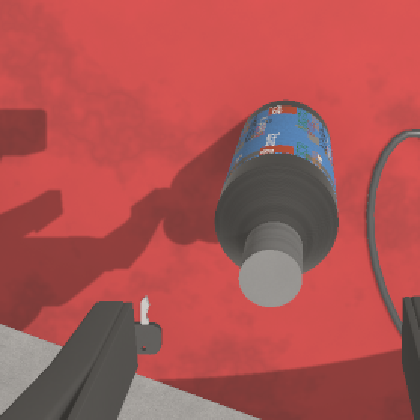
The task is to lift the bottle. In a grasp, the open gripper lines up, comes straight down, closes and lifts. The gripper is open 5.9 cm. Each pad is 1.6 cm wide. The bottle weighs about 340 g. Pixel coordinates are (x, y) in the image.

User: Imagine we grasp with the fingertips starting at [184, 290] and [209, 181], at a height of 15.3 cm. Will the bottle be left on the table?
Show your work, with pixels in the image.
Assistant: Way in: clear.
Between the pads: nothing. They close 1.5 cm to the side of it.
Answer: Yes
